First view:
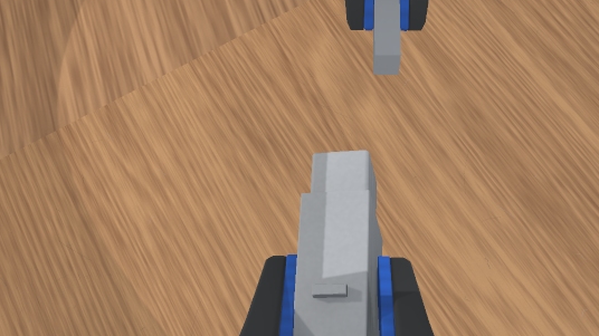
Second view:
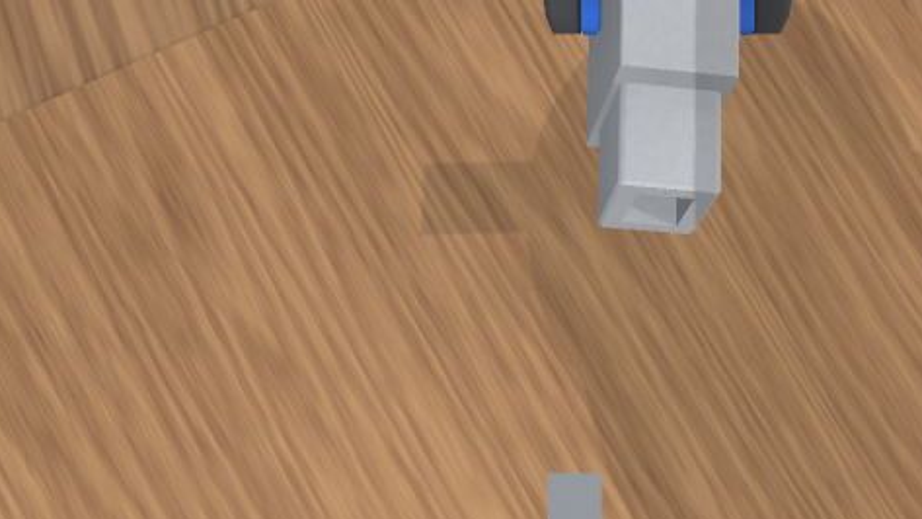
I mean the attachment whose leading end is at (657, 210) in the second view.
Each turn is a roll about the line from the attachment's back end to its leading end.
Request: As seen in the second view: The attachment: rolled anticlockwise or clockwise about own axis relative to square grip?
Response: Clockwise
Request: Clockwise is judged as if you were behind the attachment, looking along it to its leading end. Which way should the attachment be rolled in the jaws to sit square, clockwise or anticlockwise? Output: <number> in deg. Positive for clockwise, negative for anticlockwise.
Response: +10
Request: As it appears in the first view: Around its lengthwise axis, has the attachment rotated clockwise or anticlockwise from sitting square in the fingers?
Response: Anticlockwise
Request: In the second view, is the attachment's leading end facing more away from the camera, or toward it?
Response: Toward
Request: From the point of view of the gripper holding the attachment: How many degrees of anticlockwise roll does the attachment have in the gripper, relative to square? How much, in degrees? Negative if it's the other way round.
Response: +10
